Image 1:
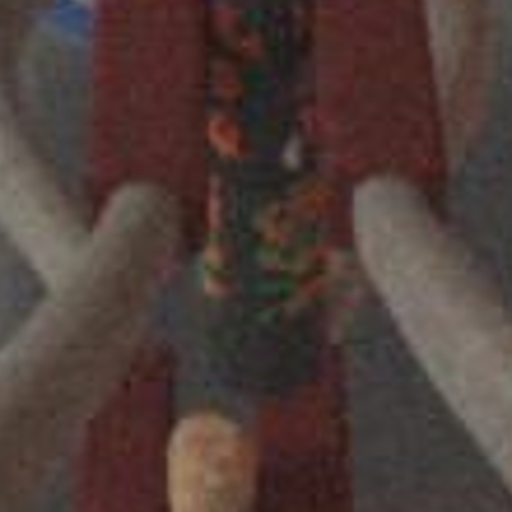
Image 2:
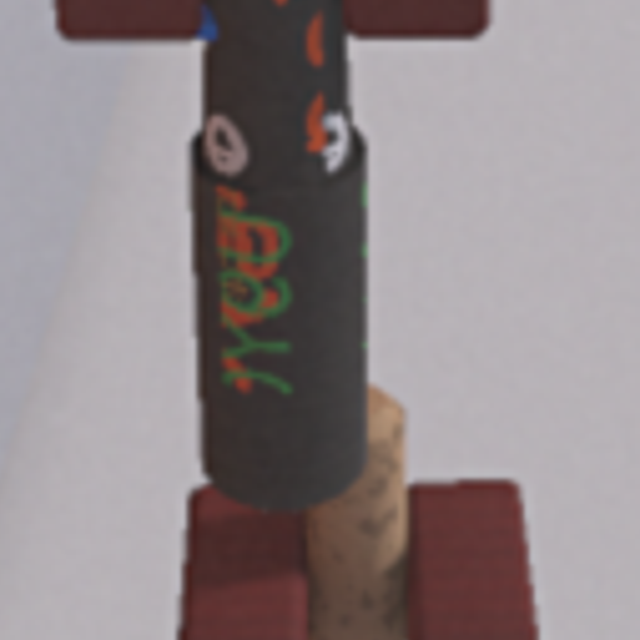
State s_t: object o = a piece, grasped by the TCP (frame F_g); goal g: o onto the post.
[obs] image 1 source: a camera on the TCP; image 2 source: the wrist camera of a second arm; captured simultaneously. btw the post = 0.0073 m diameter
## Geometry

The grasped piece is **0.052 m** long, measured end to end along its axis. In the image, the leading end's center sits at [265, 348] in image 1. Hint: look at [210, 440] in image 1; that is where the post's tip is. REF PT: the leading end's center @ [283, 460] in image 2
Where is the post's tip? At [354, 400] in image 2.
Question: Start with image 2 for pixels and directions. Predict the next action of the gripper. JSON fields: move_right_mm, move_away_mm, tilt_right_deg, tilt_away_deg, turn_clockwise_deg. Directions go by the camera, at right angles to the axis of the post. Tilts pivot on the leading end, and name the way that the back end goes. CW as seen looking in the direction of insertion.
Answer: {"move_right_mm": 5.0, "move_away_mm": 8.4, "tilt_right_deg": 0, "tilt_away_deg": 5, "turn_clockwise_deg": 0}
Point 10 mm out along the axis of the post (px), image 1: [207, 366]
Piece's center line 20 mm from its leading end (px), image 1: [262, 180]
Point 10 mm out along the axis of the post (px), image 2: [353, 276]
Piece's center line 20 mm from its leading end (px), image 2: [278, 209]
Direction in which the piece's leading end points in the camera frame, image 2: [-0.01, 0.90, 0.44]
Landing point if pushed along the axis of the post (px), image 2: [284, 467]
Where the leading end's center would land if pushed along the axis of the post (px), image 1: [265, 353]
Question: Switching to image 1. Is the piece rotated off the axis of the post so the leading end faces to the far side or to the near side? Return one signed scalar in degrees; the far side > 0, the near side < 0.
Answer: -5
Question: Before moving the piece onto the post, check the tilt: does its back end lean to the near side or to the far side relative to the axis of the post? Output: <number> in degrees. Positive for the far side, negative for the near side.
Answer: 5
